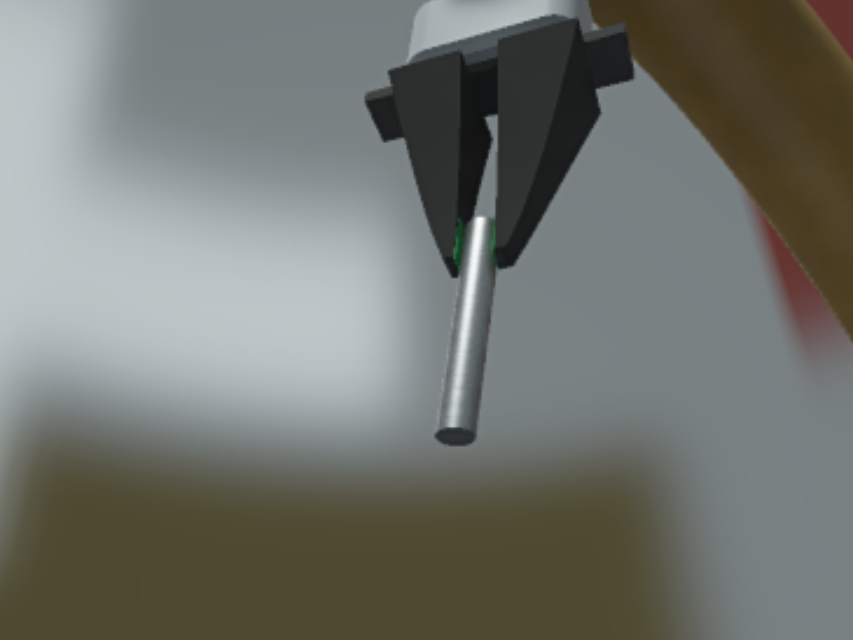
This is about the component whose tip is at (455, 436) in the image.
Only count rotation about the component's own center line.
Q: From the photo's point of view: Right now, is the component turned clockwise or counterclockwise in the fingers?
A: clockwise
